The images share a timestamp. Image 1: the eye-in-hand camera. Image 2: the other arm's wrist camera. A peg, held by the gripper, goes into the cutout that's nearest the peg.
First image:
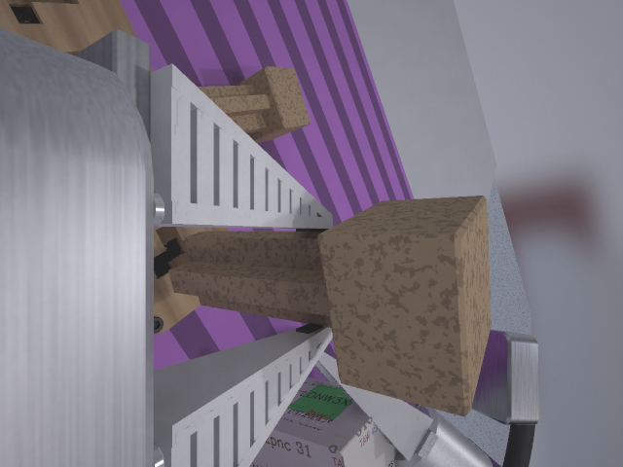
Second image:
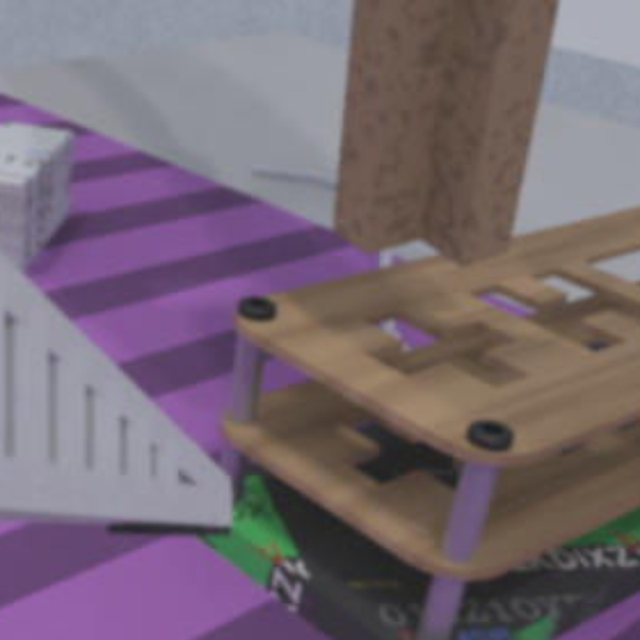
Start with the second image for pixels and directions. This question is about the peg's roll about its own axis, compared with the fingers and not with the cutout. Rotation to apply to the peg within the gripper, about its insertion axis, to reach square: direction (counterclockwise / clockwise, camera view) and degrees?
clockwise, 16°
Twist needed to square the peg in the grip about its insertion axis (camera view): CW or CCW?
CW
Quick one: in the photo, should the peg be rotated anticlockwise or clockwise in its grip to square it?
It should be rotated clockwise in its grip.
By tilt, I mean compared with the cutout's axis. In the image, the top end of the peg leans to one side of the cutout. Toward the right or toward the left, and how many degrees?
Toward the left, 4°
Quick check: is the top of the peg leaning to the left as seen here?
Yes.
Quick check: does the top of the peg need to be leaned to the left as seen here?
No.
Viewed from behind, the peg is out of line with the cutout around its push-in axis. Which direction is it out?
Clockwise
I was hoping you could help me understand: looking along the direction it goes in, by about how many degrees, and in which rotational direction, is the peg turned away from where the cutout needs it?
10° clockwise
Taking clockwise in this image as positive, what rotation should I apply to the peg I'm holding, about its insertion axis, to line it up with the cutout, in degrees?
-10°
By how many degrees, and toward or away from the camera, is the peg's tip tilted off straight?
8 degrees, away from the camera.
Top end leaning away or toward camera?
toward
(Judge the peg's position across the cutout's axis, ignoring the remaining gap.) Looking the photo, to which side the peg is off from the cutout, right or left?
Left
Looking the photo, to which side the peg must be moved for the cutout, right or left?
Right
